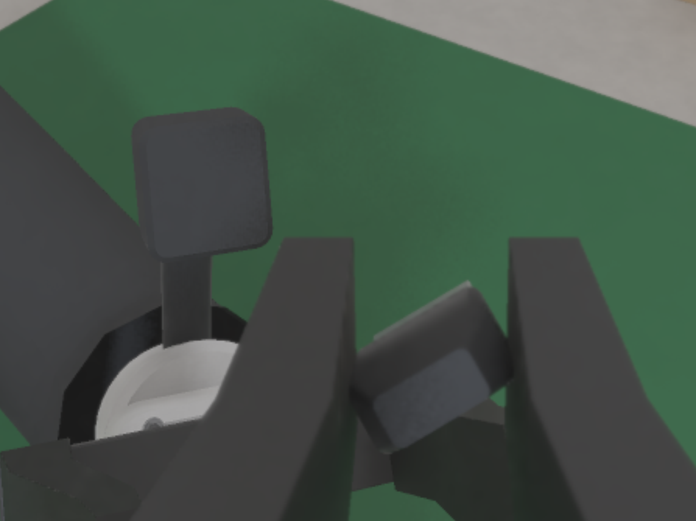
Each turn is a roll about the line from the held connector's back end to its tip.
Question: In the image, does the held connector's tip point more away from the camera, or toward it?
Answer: away
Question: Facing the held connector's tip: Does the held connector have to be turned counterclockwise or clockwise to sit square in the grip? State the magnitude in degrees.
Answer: counterclockwise, 30 degrees
